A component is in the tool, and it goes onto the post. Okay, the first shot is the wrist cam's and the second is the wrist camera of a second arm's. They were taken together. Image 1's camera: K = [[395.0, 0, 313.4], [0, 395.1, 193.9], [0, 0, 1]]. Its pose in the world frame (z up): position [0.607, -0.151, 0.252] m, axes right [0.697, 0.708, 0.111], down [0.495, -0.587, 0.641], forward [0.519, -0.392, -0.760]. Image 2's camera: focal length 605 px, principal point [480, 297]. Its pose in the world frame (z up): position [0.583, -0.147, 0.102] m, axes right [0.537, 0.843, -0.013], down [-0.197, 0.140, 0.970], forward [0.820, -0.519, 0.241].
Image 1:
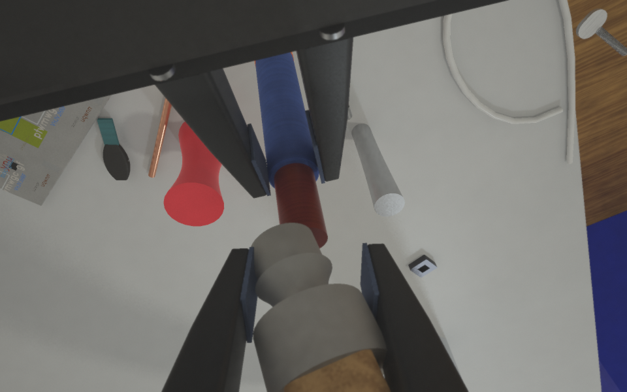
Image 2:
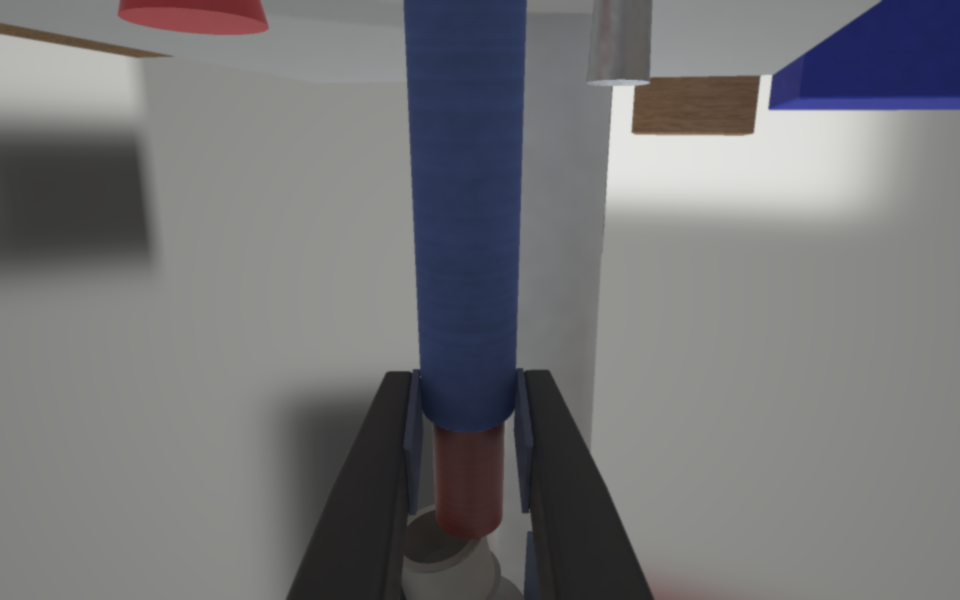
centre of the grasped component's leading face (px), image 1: [281, 245]
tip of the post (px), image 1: [305, 241]
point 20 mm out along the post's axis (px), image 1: [316, 305]
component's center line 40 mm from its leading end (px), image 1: [335, 385]
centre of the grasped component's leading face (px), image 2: [436, 534]
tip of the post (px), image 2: [469, 513]
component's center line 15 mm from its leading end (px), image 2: [453, 591]
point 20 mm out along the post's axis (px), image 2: [469, 585]
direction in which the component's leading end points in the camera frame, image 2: [-0.20, -0.91, -0.35]
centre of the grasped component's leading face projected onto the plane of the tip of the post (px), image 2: [436, 526]
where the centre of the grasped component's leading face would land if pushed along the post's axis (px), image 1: [281, 239]
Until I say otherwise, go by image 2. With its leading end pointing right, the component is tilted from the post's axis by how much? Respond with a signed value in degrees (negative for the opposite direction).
-11
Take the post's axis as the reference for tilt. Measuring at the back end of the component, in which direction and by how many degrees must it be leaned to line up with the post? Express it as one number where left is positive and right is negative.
+11°
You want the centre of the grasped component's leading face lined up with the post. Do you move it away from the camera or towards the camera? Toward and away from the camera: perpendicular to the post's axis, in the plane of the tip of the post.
away
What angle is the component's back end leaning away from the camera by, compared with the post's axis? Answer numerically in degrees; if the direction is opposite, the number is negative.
-4
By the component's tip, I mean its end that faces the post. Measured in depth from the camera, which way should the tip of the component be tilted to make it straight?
Toward the camera
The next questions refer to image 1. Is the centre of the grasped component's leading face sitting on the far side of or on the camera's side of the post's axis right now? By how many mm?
camera's side, 3 mm
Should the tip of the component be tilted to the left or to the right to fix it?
The tip should be tilted to the right.
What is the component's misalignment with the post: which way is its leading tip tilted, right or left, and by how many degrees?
Left, 11 degrees
